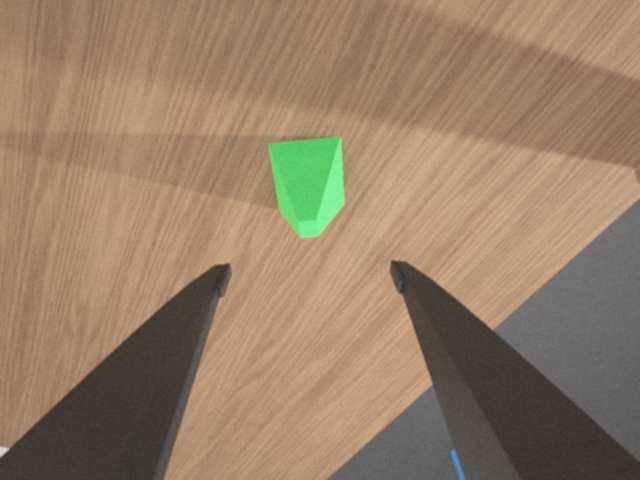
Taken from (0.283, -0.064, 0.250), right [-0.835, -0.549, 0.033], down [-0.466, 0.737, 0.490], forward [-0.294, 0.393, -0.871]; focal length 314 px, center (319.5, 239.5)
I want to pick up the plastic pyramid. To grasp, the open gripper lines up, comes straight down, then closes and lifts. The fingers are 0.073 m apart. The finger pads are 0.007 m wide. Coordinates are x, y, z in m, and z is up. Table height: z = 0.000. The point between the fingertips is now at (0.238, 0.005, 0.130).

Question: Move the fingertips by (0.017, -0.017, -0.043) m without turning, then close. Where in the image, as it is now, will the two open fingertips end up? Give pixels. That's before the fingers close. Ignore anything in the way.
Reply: (234, 187) and (368, 185)

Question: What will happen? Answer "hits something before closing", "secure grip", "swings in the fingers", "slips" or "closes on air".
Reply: closes on air
